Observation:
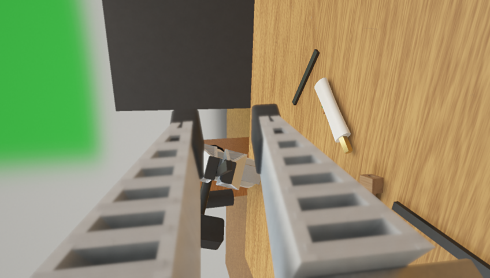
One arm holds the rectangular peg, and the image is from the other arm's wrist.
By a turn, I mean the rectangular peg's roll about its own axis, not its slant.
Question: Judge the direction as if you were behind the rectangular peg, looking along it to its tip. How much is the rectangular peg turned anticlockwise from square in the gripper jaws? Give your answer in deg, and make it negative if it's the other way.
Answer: -19

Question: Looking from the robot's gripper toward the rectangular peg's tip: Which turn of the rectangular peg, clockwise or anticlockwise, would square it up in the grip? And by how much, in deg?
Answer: Anticlockwise, 19 degrees

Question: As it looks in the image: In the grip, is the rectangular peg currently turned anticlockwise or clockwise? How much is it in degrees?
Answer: Anticlockwise, 19 degrees

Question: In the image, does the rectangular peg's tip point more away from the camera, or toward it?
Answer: Toward
